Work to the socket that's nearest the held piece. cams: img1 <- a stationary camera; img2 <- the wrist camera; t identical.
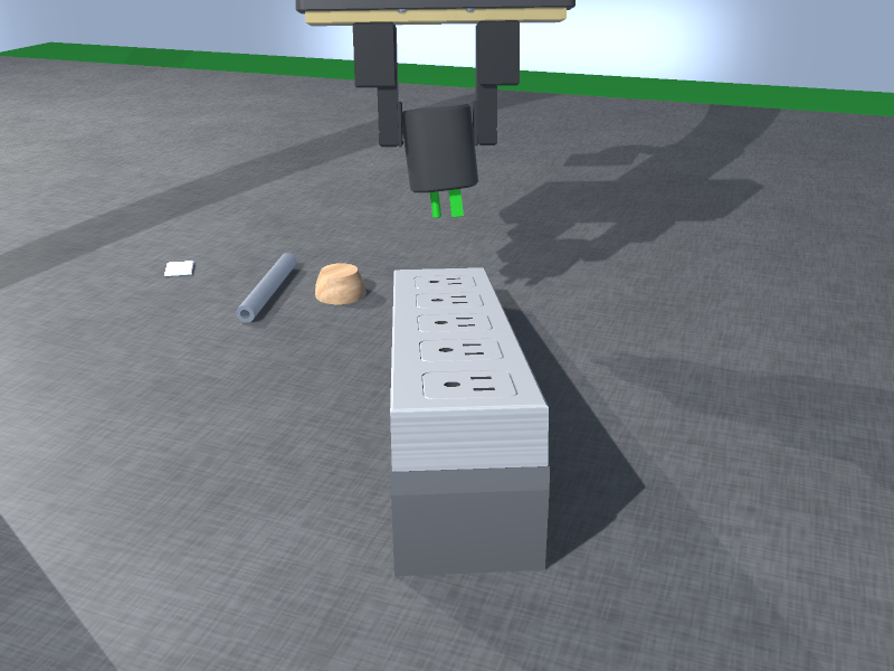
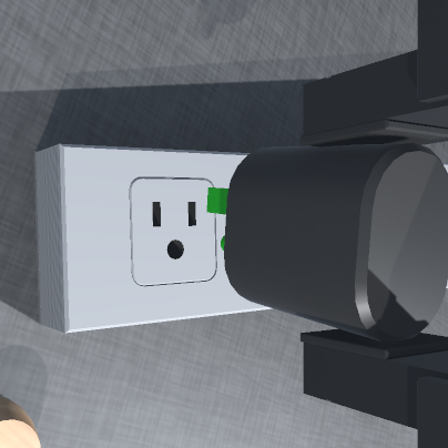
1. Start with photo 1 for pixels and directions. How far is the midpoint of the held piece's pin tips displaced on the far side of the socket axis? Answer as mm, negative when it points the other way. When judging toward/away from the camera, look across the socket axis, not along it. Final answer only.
4

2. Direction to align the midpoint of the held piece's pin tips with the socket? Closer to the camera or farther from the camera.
Closer

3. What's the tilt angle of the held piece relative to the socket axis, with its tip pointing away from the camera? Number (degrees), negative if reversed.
1

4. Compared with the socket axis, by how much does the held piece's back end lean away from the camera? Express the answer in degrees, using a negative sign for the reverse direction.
-1

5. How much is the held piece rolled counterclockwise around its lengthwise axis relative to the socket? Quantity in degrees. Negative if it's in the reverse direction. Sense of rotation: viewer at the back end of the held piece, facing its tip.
-2

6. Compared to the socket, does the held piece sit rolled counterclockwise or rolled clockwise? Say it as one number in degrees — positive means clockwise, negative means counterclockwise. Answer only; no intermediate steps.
2

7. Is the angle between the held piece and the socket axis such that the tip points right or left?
Right

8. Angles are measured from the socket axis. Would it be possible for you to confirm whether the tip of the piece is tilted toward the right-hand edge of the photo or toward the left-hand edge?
It is tilted toward the right-hand edge.
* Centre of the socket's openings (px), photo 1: (444, 281)
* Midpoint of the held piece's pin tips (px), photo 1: (448, 216)
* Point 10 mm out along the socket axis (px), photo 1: (444, 263)
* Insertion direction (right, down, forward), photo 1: [0.01, 0.96, 0.27]
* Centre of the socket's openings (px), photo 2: (175, 230)
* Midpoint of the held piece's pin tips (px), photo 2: (228, 220)
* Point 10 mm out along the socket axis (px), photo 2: (192, 230)
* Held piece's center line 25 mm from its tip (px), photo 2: (292, 229)
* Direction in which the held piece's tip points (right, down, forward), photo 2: [-0.54, -0.10, 0.84]
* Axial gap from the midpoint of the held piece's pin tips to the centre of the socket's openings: 35 mm
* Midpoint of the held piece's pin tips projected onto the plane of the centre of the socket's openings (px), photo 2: (162, 222)
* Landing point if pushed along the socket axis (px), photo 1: (448, 279)

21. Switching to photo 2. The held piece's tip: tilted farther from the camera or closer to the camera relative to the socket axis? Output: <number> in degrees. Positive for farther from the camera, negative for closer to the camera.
-1
